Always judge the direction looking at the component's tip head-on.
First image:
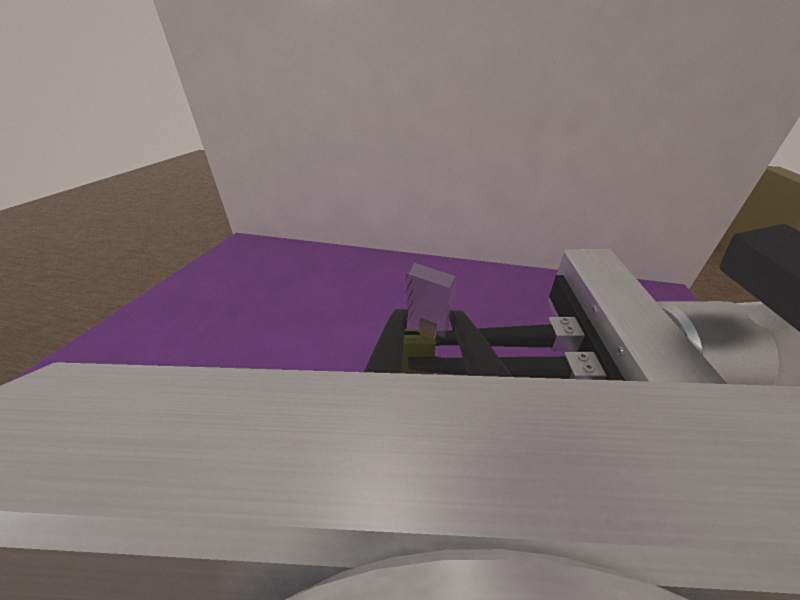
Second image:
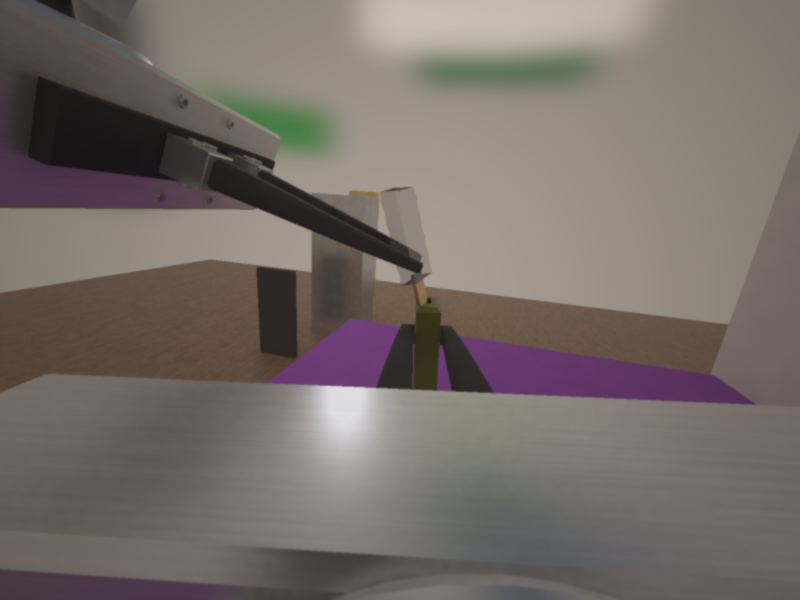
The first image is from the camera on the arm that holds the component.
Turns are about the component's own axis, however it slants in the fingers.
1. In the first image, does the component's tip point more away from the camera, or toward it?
away
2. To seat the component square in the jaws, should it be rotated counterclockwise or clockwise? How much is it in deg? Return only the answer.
clockwise, 23°
